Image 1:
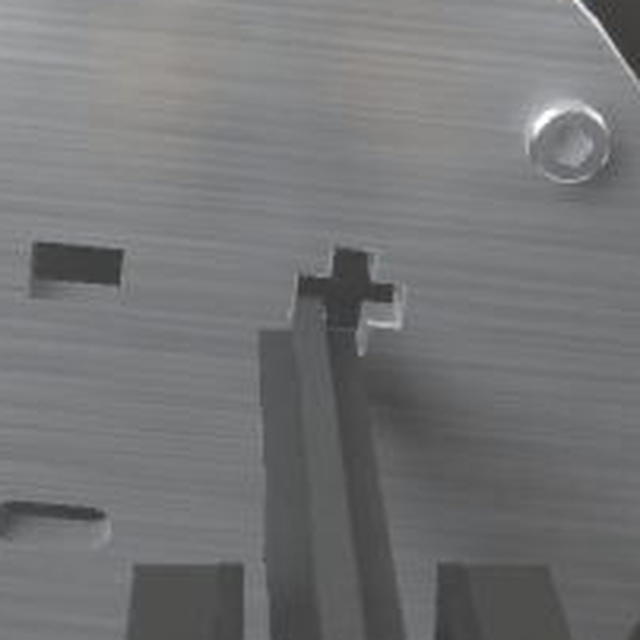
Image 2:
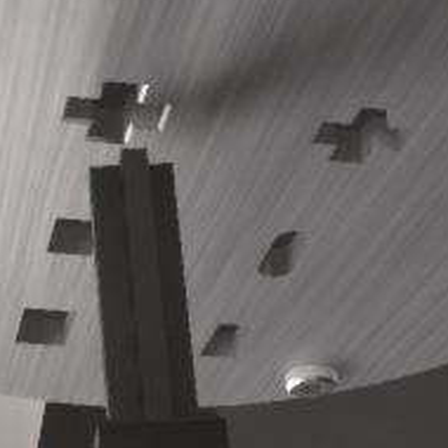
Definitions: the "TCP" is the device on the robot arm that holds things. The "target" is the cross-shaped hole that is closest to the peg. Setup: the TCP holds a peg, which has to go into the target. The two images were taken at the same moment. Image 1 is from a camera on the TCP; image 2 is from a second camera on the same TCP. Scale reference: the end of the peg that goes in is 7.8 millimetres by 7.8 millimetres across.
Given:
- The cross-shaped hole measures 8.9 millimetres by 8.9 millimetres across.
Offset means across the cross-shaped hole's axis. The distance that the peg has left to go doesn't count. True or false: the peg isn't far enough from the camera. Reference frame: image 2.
False
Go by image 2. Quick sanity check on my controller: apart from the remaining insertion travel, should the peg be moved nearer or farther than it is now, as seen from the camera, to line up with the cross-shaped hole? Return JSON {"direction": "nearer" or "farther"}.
{"direction": "nearer"}
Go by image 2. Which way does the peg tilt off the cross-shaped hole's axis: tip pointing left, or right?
left
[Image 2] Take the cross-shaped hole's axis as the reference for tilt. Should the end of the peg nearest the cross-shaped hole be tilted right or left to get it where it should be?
right
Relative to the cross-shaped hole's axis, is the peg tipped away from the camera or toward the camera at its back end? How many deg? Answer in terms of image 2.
1° away
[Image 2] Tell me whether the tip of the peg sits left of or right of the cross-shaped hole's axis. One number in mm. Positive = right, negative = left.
+1.4
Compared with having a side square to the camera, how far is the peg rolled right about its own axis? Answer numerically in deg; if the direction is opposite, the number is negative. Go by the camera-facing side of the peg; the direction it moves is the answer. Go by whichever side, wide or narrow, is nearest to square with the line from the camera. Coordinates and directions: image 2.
+8
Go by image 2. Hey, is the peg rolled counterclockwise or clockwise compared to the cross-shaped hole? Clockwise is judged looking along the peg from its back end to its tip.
counterclockwise
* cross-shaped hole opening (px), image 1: (348, 301)
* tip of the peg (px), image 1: (306, 342)
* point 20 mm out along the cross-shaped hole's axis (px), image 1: (377, 445)
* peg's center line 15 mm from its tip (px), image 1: (319, 471)
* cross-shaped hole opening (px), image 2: (115, 114)
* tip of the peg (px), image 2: (130, 171)
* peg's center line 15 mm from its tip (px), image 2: (143, 314)
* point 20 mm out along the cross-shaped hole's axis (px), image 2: (114, 308)
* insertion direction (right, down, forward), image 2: [0.03, -0.94, 0.33]
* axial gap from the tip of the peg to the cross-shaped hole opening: 3.7 mm
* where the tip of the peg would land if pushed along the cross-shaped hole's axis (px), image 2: (129, 138)
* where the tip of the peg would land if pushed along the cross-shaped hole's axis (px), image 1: (303, 320)
